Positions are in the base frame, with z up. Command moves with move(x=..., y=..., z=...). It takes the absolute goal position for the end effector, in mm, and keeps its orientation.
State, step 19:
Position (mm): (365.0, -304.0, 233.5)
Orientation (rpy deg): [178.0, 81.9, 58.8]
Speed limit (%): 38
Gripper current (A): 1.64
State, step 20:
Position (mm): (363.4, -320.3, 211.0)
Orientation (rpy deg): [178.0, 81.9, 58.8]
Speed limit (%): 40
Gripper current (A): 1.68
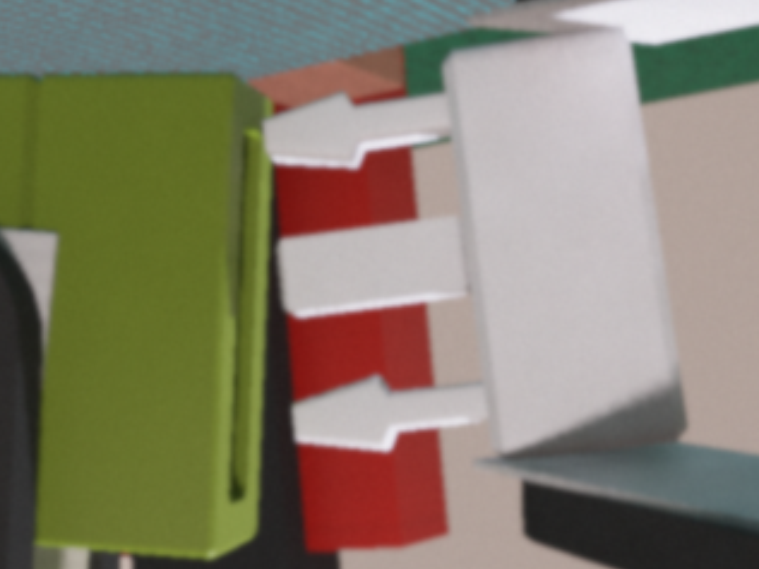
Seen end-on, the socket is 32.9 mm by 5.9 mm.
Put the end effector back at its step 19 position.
move(x=365.0, y=-304.0, z=233.5)
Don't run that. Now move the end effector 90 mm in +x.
move(x=453.4, y=-320.3, z=211.0)
